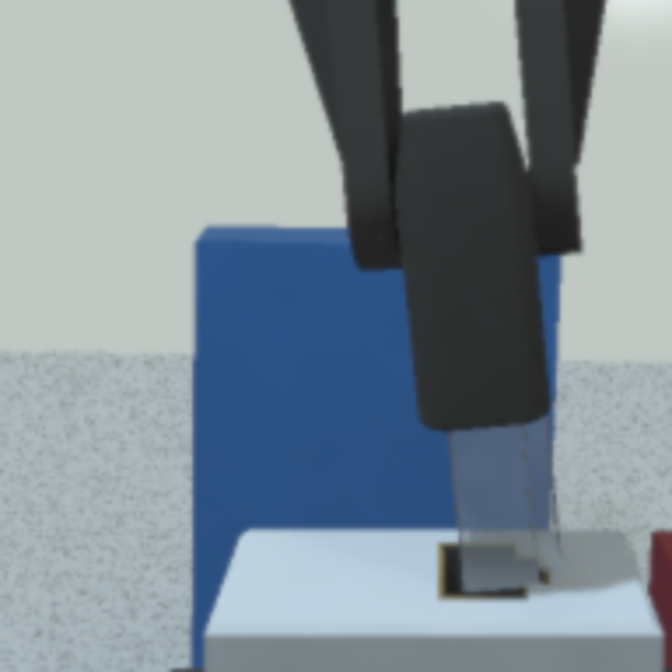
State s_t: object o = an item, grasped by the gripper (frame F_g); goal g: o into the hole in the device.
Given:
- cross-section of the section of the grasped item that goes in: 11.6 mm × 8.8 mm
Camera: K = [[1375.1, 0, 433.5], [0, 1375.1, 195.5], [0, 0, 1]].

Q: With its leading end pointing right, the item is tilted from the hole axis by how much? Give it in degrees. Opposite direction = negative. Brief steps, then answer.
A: Leading end at x=499, y=564
30 mm back along its center line: x=467, y=238
If it were straight, that would be at x=501, y=237
The difference has a component of 34.4 px left
At about 11.44 px/mm, that's 34.4 / 11.44 = 3.0 mm
Its rear end leans asin(3.0 / 30) = 6° that way, so its leading end points right
Final answer: +6
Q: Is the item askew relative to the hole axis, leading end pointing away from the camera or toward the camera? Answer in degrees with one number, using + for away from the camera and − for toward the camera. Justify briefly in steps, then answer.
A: If it were straight, the item would be seen about 67° from end-on
It's seen about 67° from end-on
Its rear end leans 67 - 67 = 0°
Final answer: 0
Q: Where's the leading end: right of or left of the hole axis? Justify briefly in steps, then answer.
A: Leading end at x=499, y=564, hole at x=480, y=569
Gap along the axis ≈ 0.5 mm
Pushed straight in, it lands at x=499, y=569
Its miss has a component of 19.3 px right
Scale that way ≈ 11.06 px/mm
Offset = 19.3 / 11.06 = 1.7 mm
Final answer: right
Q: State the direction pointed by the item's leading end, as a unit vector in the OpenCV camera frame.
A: [0.10, 0.99, 0.14]
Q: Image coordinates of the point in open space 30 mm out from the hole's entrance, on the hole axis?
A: x=481, y=242
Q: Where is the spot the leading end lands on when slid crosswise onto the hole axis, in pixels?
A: x=480, y=564
